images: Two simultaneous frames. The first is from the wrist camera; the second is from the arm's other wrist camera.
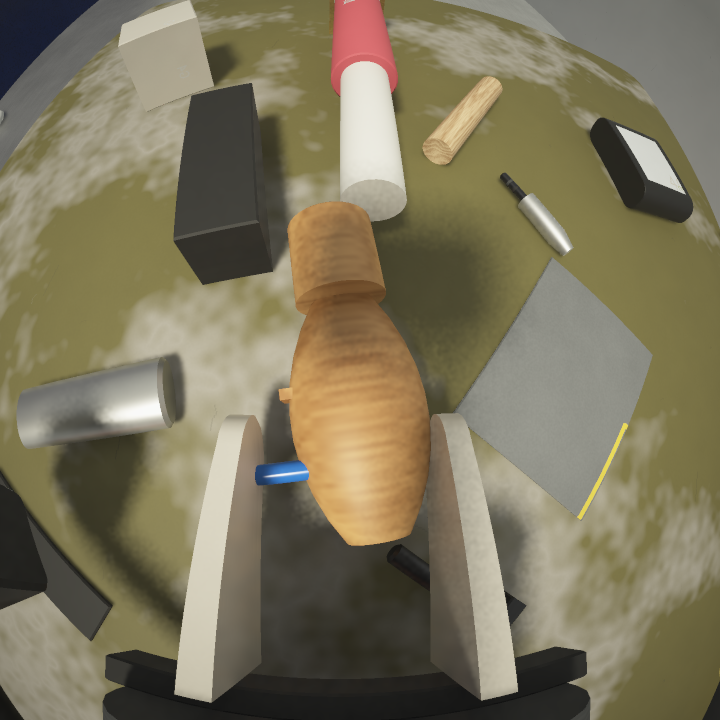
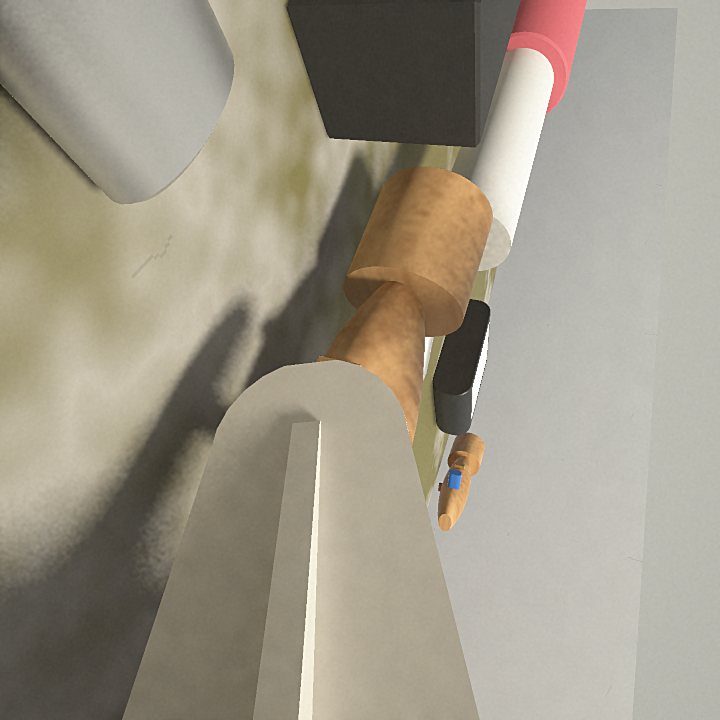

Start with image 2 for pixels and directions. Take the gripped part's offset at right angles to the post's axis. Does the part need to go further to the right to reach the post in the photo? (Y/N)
Y
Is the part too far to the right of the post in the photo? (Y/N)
N
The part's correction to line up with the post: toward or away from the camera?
Away
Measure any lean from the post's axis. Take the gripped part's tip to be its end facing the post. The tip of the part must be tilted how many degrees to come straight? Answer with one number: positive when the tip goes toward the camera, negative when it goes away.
-8.6°
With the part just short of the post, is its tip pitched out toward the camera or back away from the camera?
Out toward the camera
